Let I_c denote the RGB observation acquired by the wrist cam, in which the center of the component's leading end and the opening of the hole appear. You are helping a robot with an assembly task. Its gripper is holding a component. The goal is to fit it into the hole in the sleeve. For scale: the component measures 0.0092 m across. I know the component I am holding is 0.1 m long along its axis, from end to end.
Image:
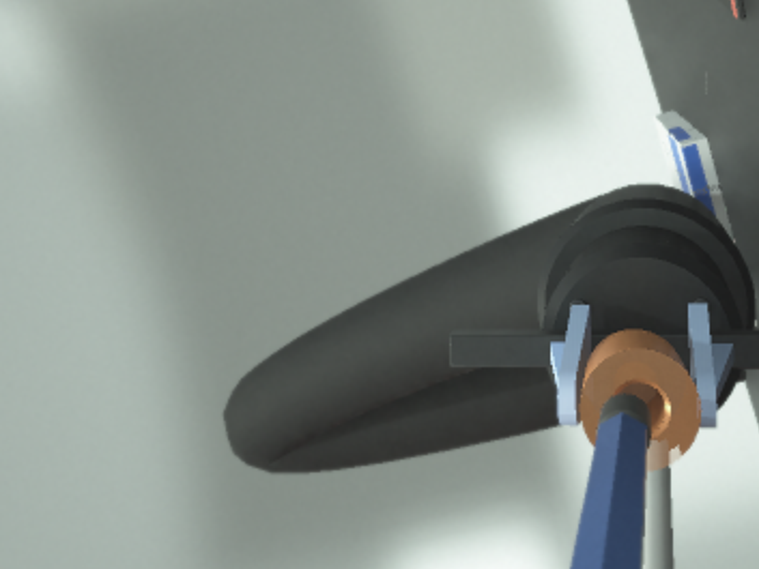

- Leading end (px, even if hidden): x=625, y=416
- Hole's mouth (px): x=640, y=409
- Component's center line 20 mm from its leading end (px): x=620, y=464
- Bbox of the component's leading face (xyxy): [606, 397, 645, 435]
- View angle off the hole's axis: 13 degrees
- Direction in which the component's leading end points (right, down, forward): [0.17, -0.06, 0.98]

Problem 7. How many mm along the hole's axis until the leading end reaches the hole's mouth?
Unclear from nearly end-on: about 15 to 34 mm. A look from the side would settle it.
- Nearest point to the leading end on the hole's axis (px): x=645, y=440
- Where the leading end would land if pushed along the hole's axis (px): x=623, y=389

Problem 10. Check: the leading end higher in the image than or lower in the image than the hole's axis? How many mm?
4.2 mm higher

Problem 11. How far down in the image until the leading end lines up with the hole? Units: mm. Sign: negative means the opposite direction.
4.2

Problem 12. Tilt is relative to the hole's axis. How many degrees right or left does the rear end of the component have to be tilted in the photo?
4° right.

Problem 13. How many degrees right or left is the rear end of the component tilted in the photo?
4° left.

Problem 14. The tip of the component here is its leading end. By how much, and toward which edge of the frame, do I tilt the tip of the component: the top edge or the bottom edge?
8° toward the bottom edge

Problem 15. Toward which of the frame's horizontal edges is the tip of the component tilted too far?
Toward the top edge

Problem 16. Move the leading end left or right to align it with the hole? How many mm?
3.4 mm right
